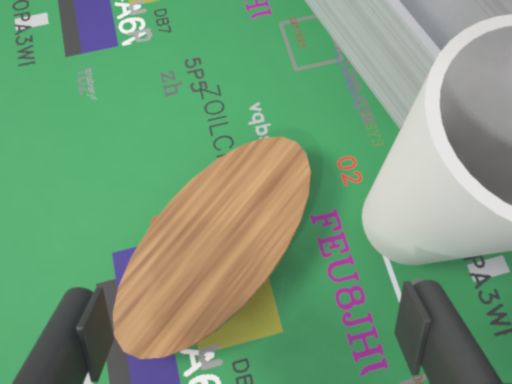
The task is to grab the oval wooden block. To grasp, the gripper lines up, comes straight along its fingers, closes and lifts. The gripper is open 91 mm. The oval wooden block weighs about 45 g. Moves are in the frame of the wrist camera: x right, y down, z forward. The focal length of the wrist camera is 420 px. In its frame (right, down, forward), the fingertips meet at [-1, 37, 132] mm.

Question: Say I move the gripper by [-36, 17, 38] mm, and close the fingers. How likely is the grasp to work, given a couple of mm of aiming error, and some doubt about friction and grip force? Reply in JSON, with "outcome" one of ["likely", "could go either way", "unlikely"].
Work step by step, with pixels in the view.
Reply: Open fingertips: [52, 329] and [277, 324]
Their height above the table: 13 mm
Way in: clear.
The fingers overlap it by 10 mm from their tips.
They meet a corner or a slope.
That's too steep for friction to hold.
Answer: {"outcome": "unlikely"}
